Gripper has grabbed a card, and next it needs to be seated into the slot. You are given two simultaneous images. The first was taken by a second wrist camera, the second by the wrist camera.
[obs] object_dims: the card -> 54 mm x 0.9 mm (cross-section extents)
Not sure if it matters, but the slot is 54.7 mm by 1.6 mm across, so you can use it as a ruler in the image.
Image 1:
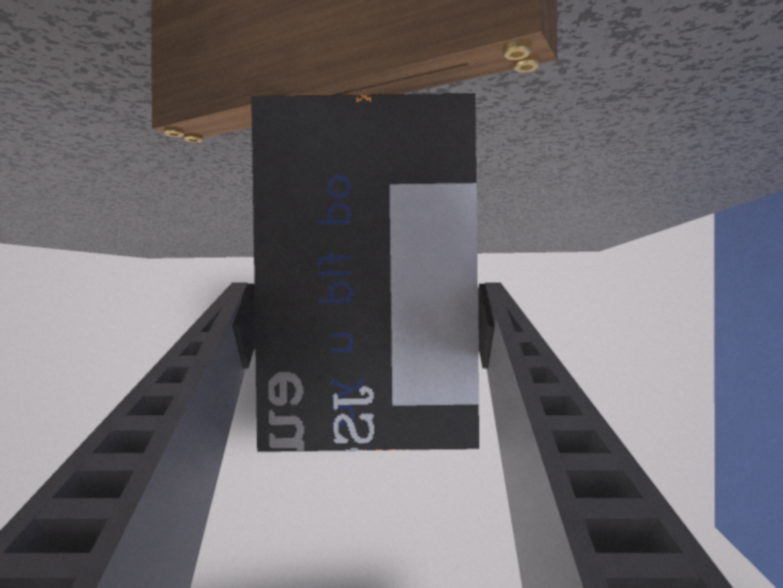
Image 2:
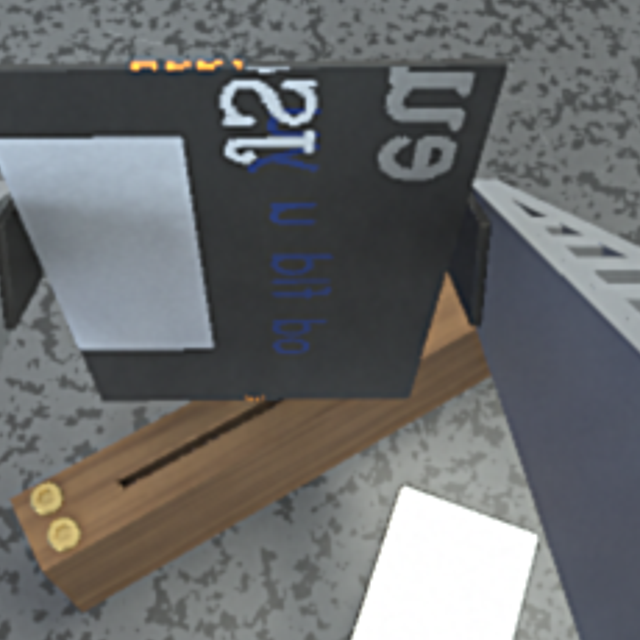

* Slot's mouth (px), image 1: [359, 90]
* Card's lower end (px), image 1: [363, 94]
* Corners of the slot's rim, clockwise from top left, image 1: [273, 109], [462, 64], [465, 67], [277, 111]
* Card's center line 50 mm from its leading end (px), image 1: [366, 302]
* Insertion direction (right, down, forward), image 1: [0.00, -1.00, 0.00]
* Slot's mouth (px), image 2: [260, 406]
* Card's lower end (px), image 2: [255, 398]
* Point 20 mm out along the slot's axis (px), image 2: [259, 360]
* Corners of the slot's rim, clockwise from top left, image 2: [121, 477], [384, 333], [389, 340], [126, 485]
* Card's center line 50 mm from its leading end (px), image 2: [245, 252]
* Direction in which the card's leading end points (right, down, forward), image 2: [0.01, 0.49, 0.87]
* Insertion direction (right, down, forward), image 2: [0.00, 0.48, 0.88]
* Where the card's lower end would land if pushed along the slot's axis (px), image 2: [256, 399]
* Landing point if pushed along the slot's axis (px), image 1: [363, 93]
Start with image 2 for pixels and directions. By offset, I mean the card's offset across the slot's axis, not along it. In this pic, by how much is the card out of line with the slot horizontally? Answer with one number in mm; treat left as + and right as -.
+0.8 mm
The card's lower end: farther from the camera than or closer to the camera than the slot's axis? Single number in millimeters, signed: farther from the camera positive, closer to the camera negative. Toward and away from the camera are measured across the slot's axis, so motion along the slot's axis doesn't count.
1.4
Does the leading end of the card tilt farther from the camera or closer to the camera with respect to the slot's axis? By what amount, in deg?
Closer, 1°
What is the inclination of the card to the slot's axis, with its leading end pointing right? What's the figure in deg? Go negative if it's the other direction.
1
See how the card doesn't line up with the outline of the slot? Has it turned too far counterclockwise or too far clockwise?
clockwise
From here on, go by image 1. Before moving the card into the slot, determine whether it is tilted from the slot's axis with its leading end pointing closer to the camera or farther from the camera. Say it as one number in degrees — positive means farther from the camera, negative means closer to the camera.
0
